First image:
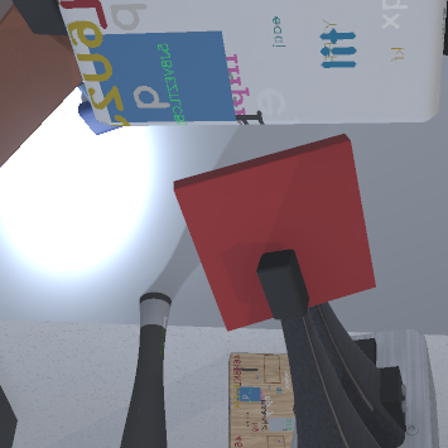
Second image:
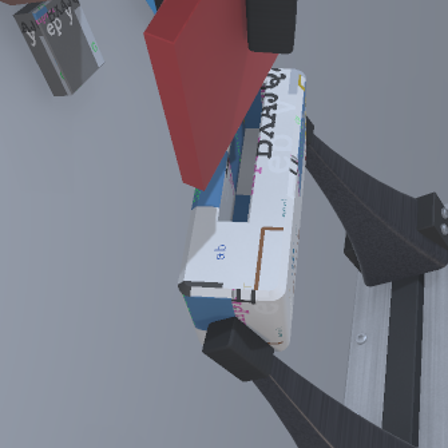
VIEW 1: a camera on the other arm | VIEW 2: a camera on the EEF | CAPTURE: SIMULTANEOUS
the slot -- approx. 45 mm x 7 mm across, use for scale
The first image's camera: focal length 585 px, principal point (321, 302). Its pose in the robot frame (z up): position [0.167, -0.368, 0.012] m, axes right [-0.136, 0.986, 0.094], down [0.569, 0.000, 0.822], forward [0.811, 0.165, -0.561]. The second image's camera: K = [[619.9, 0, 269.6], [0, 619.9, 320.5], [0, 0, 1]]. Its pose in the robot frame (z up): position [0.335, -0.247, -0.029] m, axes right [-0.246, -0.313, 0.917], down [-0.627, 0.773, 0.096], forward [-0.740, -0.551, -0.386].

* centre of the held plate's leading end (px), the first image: (261, 160)
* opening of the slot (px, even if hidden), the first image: (241, 100)
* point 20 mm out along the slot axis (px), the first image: (253, 180)
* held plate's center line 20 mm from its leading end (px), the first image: (281, 232)
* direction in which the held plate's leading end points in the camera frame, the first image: [-0.19, -0.79, -0.59]
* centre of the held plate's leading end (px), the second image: (235, 110)
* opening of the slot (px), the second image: (242, 146)
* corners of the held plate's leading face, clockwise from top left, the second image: (264, 36), (284, 43), (204, 191), (182, 183)
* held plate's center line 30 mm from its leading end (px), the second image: (226, 5)
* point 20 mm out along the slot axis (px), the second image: (233, 82)
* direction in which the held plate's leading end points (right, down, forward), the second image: [0.00, 0.31, 0.95]
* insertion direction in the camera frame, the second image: [0.06, 0.45, 0.89]
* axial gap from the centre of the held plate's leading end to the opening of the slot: 14.6 mm
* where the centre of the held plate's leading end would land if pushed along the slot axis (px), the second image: (242, 154)
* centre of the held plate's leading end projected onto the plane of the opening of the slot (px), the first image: (253, 100)

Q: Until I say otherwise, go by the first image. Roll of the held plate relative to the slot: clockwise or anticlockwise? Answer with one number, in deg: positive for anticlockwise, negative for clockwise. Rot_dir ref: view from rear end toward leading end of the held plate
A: -19.2

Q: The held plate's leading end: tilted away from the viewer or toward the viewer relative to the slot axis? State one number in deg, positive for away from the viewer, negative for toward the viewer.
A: +6.0

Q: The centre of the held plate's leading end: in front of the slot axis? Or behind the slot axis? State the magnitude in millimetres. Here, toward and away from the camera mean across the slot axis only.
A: in front, 0.8 mm

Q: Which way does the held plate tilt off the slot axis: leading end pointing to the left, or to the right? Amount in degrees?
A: left, 7.1°

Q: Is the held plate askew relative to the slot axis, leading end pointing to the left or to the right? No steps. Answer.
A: left

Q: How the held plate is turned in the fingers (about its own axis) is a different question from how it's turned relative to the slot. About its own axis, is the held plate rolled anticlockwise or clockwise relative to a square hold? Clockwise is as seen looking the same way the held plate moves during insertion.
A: clockwise
